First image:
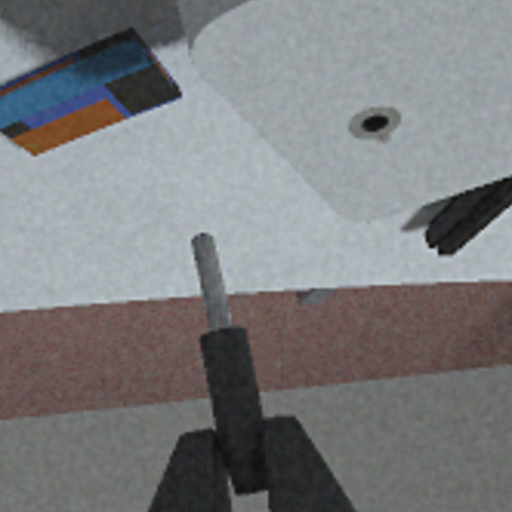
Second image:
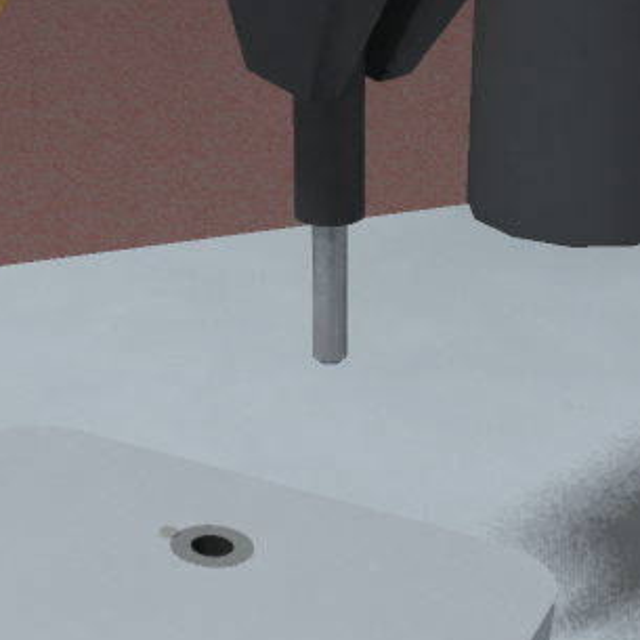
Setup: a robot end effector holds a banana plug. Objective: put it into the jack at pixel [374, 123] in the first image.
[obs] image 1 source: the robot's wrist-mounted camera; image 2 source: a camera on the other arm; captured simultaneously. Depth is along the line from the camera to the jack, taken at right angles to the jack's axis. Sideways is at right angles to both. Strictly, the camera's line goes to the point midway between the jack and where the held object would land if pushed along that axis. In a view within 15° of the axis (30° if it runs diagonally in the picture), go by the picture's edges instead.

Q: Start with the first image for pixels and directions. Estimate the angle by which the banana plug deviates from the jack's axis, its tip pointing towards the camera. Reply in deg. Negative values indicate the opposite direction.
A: 5
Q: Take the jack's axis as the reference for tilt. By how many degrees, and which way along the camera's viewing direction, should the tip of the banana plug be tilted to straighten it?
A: 5° away from the camera
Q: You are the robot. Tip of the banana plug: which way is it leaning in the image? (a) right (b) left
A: b
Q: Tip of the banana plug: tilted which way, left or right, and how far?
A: 2° to the left
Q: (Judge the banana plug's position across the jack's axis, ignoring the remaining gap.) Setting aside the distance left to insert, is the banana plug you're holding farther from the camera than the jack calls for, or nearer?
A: Farther
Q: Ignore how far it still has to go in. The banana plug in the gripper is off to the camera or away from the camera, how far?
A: Away from the camera, 11.6 mm.
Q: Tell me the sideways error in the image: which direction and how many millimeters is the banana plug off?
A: Left, 32.9 mm
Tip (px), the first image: (201, 236)
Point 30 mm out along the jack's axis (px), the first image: (426, 293)
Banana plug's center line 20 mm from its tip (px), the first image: (225, 346)
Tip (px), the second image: (329, 359)
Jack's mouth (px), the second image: (212, 546)
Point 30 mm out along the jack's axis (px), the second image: (232, 286)
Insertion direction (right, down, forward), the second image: [-0.11, 0.88, 0.47]
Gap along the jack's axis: 7.4 mm
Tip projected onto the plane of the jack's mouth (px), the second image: (324, 416)
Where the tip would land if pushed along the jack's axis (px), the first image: (195, 200)
